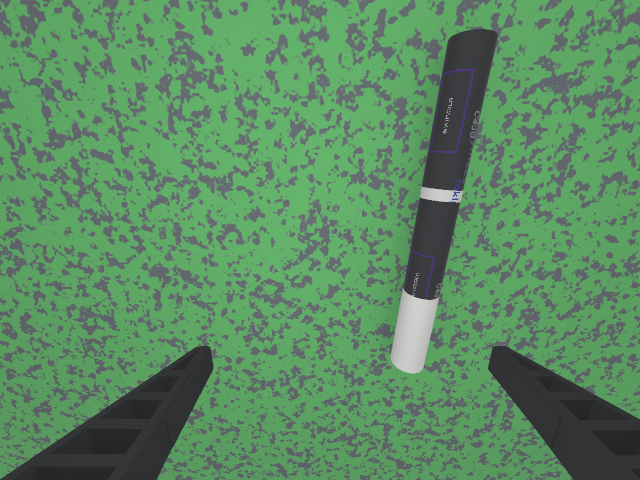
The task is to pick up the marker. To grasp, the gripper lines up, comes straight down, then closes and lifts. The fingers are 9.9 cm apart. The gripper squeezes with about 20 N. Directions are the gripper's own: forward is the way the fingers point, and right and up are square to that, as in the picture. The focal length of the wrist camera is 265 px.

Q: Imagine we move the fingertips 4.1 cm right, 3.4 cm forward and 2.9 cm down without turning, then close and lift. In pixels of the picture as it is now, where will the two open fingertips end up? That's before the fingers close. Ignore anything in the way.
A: (325, 357) and (520, 357)

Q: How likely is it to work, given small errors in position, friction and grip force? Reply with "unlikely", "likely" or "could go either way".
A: likely

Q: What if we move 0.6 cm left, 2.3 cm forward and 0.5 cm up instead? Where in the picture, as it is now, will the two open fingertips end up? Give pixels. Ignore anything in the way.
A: (217, 310) and (444, 310)

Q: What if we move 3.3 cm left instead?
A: (121, 357) and (397, 357)

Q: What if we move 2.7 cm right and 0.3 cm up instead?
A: (287, 349) and (568, 349)

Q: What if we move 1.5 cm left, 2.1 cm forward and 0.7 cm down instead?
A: (198, 336) and (422, 336)

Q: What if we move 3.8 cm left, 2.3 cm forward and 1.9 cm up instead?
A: (137, 282) and (373, 281)
